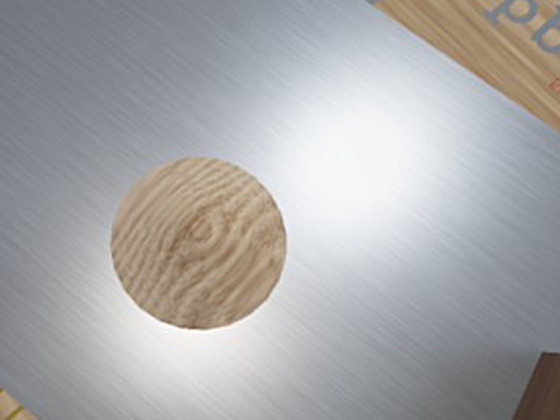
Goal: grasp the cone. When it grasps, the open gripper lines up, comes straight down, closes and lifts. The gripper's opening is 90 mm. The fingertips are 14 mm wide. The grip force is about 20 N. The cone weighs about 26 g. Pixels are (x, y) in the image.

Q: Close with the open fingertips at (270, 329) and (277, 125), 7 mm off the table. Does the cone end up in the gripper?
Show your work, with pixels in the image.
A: Way in: clear.
The fingers overlap it by 3 mm from their tips.
They meet a corner or a slope.
That's too steep for friction to hold.
Answer: No
